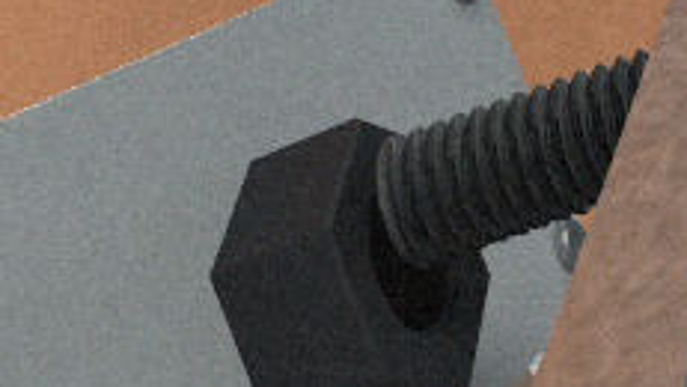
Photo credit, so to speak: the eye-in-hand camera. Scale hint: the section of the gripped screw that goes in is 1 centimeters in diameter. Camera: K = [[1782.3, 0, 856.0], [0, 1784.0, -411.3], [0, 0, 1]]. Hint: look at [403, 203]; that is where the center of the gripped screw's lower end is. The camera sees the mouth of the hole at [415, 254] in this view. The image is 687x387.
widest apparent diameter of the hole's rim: 148 px
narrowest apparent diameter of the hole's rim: 75 px
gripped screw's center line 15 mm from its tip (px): [594, 137]
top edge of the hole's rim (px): [394, 184]
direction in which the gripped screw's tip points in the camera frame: [-0.94, 0.34, 0.05]
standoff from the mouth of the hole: 1.9 mm
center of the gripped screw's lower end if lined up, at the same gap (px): [437, 245]
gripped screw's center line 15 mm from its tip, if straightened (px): [582, 131]
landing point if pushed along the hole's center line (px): [382, 212]
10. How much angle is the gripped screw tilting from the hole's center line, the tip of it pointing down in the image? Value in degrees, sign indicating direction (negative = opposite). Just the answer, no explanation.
-2.6
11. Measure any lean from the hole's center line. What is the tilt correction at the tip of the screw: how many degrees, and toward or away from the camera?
7.9° away from the camera
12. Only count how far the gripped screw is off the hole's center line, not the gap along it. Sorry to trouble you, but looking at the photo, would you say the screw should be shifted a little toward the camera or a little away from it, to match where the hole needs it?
away
